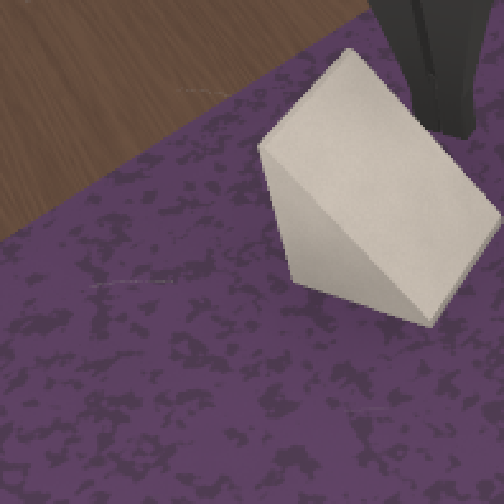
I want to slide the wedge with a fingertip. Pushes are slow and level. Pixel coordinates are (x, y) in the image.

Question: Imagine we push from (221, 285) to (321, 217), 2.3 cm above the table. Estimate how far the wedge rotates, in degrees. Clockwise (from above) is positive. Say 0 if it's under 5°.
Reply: 0
